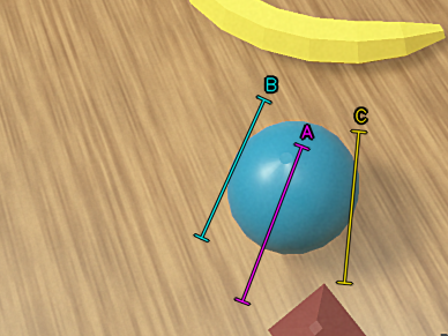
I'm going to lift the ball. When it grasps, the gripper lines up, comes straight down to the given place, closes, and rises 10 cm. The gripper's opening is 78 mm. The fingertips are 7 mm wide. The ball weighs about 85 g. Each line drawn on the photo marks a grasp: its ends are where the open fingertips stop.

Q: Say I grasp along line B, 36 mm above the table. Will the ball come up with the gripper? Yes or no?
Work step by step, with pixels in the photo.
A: Open fingertips: [201, 237] and [264, 99]
Way in: clear.
The fingers overlap it by 12 mm from their tips.
They meet a corner or a slope.
That's too steep for friction to hold.
Answer: No
